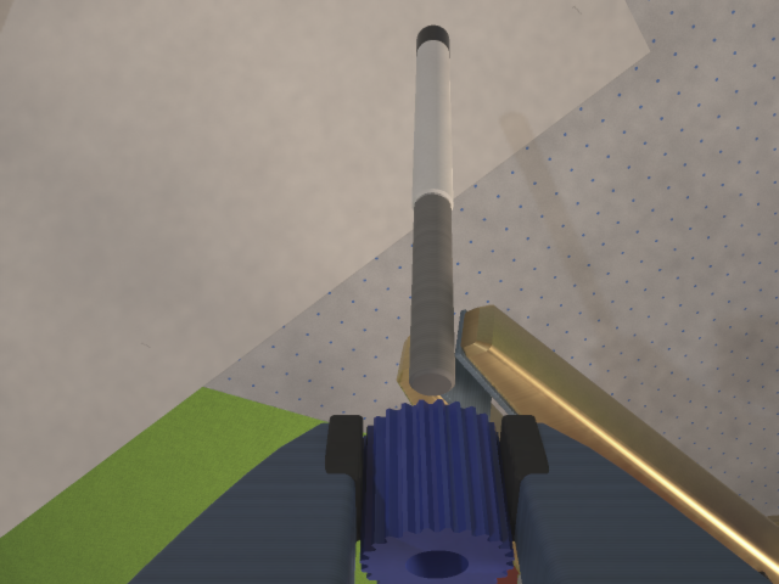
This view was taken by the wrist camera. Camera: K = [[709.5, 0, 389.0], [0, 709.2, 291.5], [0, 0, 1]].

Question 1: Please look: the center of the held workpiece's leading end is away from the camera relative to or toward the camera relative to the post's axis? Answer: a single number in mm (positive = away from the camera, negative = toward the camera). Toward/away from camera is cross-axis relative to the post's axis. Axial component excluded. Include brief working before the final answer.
Leading end at (430, 439), post at (432, 385)
Gap along the axis ≈ 11.7 mm
Pushed straight on, it lands at (431, 385)
Its miss has a component of 0.4 px away from the camera
Scale that way ≈ 3.05 px/mm
Offset = 0.4 / 3.05 = 0.1 mm
=> 0.1

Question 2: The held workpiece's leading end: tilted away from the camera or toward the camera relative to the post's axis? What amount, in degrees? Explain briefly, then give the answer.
Leading end at (430, 439)
20 mm back along its center line: (436, 547)
If it were straight, that would be at (430, 550)
The difference has a component of 2.9 px toward the camera
At about 2.57 px/mm, that's 2.9 / 2.57 = 1.1 mm
Its rear end leans asin(1.1 / 20) = 3° that way, so its leading end points away from the camera
=> 3° away

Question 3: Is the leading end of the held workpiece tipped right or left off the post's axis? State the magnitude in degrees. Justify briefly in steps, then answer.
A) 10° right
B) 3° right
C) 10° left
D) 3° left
Leading end at (430, 439)
20 mm back along its center line: (436, 547)
If it were straight, that would be at (430, 550)
The difference has a component of 5.7 px right
At about 6.33 px/mm, that's 5.7 / 6.33 = 0.9 mm
Its rear end leans asin(0.9 / 20) = 3° that way, so its leading end points left
=> D

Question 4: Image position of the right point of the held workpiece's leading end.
(491, 438)

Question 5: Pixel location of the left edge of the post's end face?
(412, 384)

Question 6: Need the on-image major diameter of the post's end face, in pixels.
39

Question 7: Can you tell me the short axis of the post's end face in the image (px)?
22

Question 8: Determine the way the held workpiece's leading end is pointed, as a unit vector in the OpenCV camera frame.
[0.00, -0.70, 0.71]

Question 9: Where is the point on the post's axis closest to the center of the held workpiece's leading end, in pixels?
(432, 439)
